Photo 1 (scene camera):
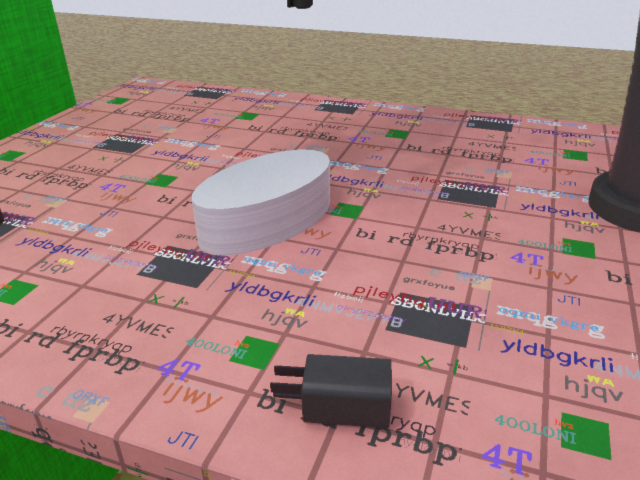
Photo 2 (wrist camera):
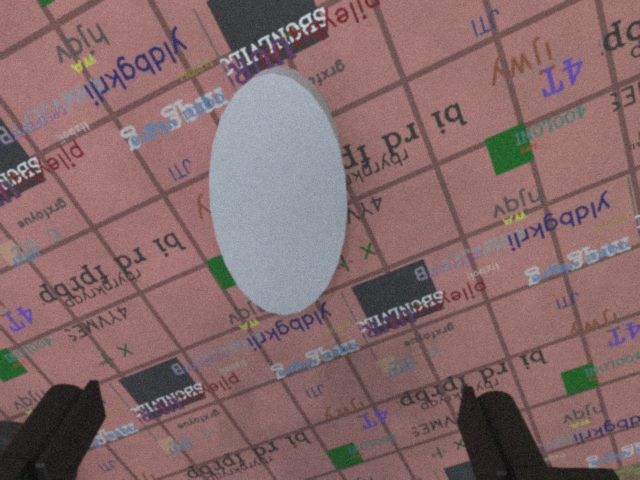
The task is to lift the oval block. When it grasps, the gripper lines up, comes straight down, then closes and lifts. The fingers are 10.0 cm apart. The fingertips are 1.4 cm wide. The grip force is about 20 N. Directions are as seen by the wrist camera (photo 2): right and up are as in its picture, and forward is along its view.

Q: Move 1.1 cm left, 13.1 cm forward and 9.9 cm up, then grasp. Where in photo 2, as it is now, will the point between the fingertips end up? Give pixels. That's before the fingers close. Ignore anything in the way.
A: (281, 143)

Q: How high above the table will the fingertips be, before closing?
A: 1.8 cm

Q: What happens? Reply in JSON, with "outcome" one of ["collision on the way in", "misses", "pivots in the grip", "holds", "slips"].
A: {"outcome": "holds"}
